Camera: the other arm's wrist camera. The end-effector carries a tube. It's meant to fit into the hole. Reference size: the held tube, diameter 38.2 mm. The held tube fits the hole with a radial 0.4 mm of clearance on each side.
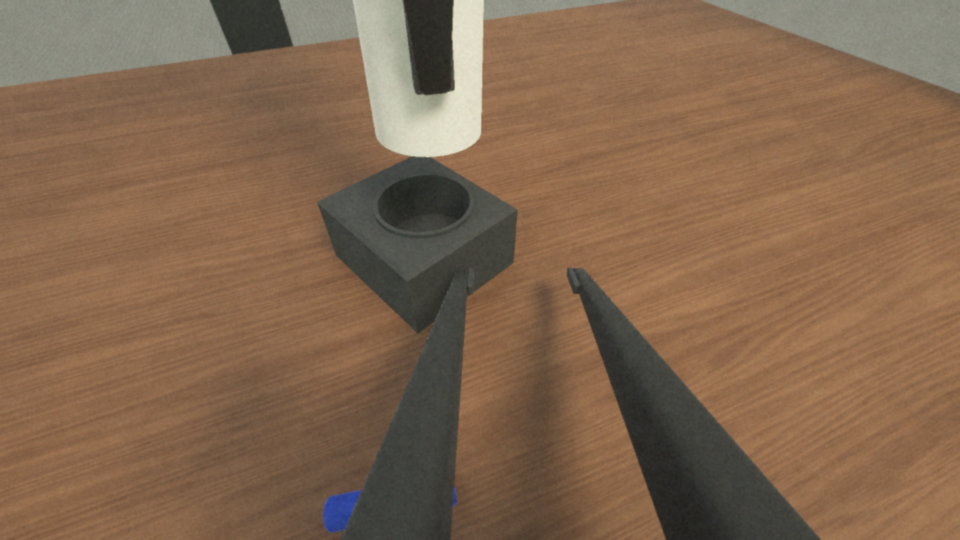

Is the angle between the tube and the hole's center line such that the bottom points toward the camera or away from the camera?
toward
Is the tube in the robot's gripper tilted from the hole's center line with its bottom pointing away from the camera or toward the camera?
toward
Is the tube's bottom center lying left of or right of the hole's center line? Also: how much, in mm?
right, 5 mm
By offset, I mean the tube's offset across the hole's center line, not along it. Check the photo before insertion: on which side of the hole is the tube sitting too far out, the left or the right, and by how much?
The right, 5 mm
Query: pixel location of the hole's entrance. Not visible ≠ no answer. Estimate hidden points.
x=423, y=201
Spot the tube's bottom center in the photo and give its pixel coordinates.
x=428, y=130
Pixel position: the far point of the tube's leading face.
x=425, y=107
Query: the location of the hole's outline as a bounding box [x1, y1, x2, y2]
[377, 175, 469, 231]
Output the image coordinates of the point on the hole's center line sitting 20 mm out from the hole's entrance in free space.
x=418, y=159
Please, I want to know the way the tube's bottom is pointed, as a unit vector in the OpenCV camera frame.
[-0.02, 0.71, 0.70]
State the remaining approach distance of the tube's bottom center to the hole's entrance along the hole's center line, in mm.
32 mm
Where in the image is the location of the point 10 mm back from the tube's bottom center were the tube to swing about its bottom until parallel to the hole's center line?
x=426, y=103
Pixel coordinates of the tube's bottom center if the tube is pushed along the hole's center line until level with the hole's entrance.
x=436, y=200
